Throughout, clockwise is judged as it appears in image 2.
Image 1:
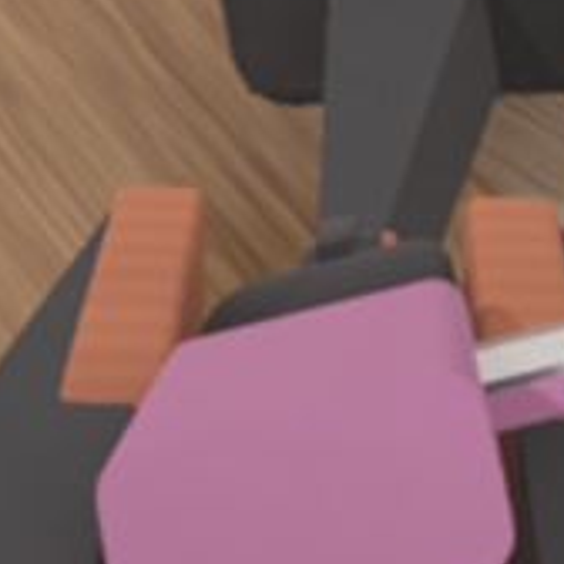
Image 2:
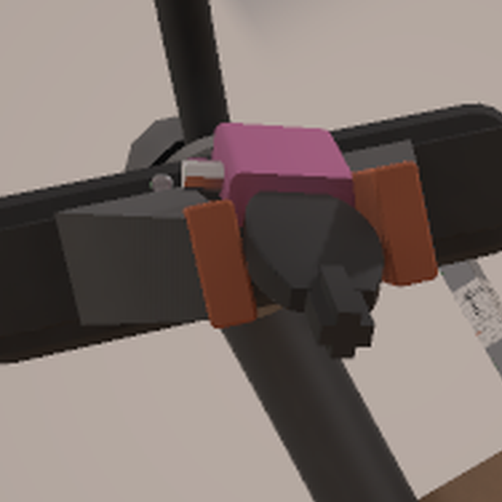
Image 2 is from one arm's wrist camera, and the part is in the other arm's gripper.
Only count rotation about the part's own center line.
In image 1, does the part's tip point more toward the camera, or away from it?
away
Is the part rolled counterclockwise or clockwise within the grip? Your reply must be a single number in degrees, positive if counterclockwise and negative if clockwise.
-15
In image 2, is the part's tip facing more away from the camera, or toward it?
toward
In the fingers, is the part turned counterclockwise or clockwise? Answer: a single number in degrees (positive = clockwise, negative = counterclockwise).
15
